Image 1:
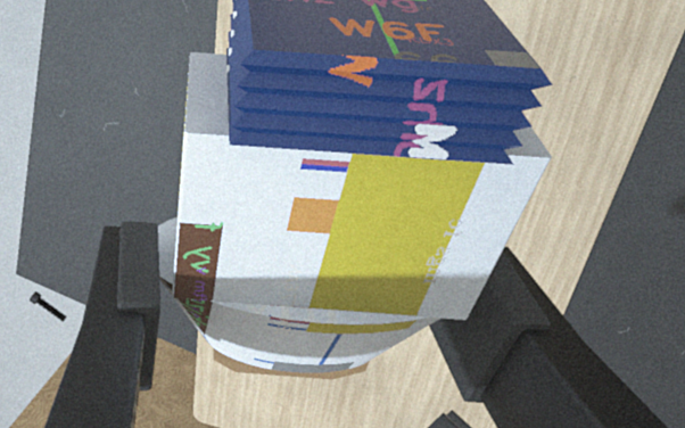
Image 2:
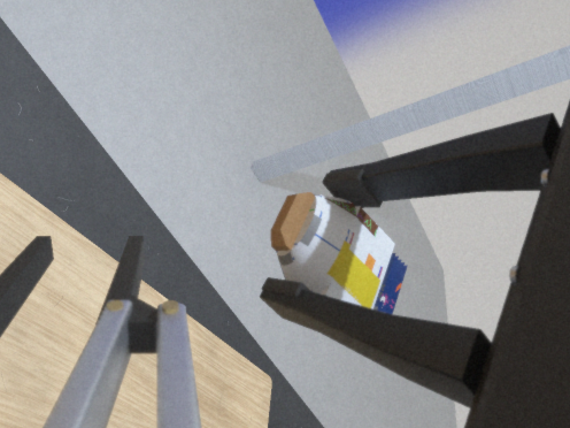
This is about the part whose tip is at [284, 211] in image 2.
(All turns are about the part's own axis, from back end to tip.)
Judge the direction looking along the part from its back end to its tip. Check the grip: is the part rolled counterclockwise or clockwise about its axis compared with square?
Clockwise
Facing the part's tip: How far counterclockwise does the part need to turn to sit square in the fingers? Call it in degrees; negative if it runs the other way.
-5
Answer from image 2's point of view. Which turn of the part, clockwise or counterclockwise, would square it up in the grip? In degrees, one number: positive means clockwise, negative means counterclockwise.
+5
